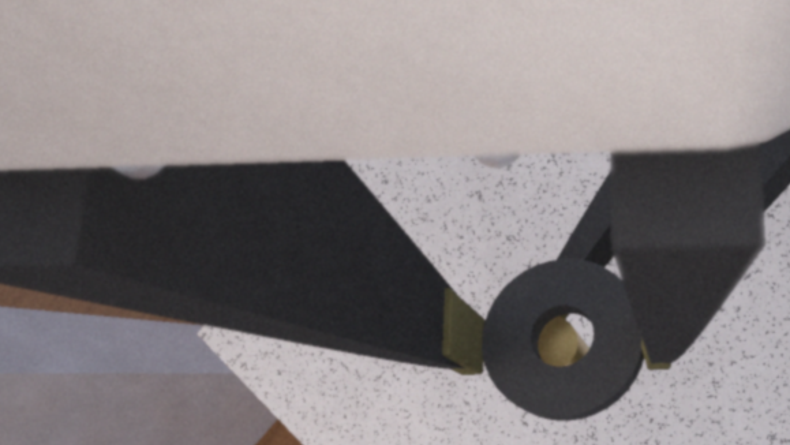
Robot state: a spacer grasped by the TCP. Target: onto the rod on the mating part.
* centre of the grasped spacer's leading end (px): (568, 343)
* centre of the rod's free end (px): (549, 342)
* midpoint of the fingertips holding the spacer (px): (565, 343)
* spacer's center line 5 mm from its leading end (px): (564, 338)
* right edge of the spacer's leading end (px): (646, 340)
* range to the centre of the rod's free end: 19.7 cm
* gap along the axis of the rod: 7.2 mm
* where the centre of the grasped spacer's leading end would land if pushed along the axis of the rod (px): (572, 347)
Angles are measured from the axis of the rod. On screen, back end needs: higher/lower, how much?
Lower, 6°
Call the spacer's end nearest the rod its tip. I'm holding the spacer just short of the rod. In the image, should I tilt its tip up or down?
Up
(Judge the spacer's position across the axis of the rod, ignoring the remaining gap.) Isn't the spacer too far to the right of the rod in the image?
Yes
